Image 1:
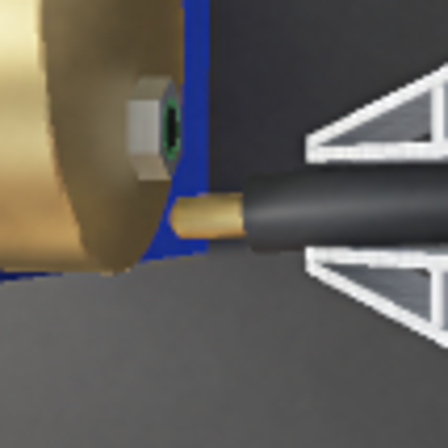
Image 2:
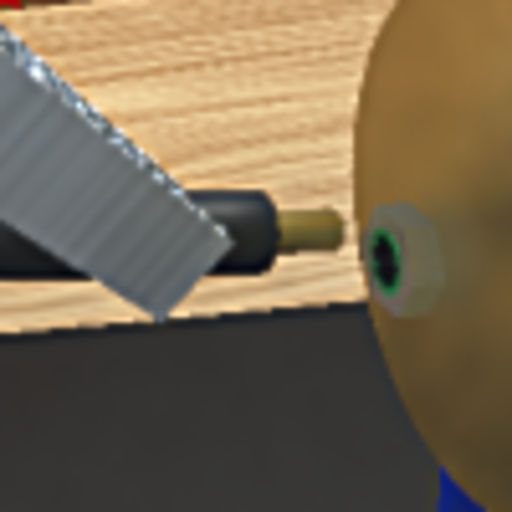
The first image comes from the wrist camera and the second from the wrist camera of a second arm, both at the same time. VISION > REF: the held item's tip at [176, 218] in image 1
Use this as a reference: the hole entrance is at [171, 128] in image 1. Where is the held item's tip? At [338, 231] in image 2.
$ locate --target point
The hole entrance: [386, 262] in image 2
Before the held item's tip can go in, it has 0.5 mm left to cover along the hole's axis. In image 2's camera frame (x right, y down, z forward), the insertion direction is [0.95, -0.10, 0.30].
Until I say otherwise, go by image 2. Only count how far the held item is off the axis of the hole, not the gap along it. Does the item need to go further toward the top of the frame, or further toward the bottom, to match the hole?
Further toward the bottom
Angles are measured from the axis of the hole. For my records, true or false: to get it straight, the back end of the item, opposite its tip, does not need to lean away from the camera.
False
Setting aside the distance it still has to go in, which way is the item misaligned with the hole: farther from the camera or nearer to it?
Farther
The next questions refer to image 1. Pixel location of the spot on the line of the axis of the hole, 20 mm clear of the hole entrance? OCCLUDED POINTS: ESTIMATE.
[325, 128]
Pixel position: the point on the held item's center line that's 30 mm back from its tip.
[402, 204]
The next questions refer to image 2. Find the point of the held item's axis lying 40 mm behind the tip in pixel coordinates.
[33, 236]
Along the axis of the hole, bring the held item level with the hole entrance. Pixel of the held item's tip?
[341, 230]
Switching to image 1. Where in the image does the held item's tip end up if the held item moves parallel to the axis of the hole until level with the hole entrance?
[172, 218]
